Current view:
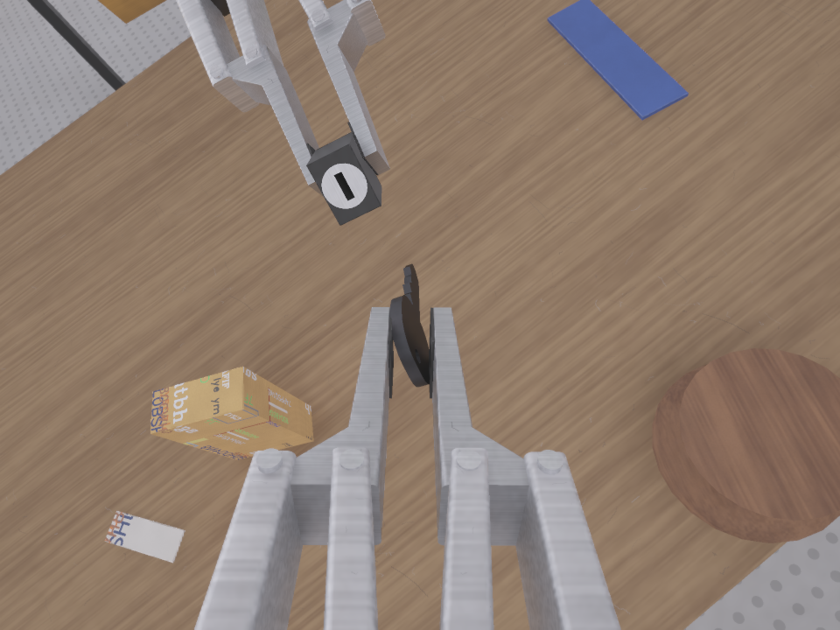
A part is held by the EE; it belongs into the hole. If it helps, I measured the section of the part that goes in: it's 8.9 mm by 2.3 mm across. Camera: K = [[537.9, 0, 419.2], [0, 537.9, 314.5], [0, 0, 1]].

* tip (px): (410, 267)
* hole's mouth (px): (344, 186)
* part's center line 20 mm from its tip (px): (411, 302)
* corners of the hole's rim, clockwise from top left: (333, 175), (341, 171), (355, 197), (347, 200)
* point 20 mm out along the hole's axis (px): (340, 202)
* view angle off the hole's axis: 14°
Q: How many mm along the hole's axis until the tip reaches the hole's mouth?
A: Unclear when looking along the axis: about 8 to 27 mm. A side view would settle it.
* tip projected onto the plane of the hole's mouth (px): (409, 255)
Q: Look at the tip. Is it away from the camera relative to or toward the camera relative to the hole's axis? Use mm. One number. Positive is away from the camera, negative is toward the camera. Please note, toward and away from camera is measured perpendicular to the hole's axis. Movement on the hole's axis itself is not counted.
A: +23
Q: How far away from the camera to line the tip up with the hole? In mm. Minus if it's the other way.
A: -23
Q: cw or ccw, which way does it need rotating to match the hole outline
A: ccw
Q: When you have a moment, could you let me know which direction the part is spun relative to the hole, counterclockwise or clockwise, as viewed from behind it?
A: Clockwise
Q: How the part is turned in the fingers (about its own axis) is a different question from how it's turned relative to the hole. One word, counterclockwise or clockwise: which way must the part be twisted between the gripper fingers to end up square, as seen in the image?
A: clockwise
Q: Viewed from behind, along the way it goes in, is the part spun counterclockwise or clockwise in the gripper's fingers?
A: counterclockwise
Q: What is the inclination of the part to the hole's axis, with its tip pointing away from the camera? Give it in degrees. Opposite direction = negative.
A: -10
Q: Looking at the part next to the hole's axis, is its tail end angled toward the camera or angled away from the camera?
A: away
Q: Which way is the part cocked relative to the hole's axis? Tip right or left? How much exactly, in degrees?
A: right, 2°
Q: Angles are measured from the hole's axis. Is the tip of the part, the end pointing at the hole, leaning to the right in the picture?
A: Yes
